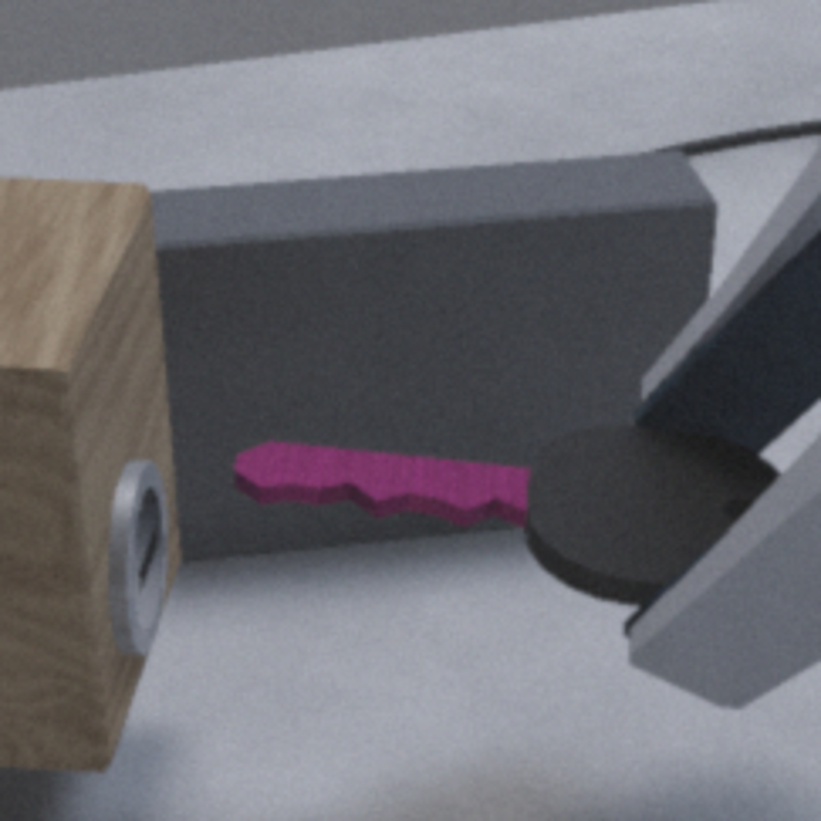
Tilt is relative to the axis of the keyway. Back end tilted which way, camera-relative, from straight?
Away from the camera.

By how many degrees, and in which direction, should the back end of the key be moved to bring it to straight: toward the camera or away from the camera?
4°, toward the camera

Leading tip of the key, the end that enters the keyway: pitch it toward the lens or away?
Away

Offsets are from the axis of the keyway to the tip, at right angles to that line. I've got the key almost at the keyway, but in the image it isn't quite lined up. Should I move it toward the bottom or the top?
bottom

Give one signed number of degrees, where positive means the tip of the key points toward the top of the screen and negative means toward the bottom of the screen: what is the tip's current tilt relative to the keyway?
3

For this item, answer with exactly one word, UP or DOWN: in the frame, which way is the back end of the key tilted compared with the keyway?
DOWN
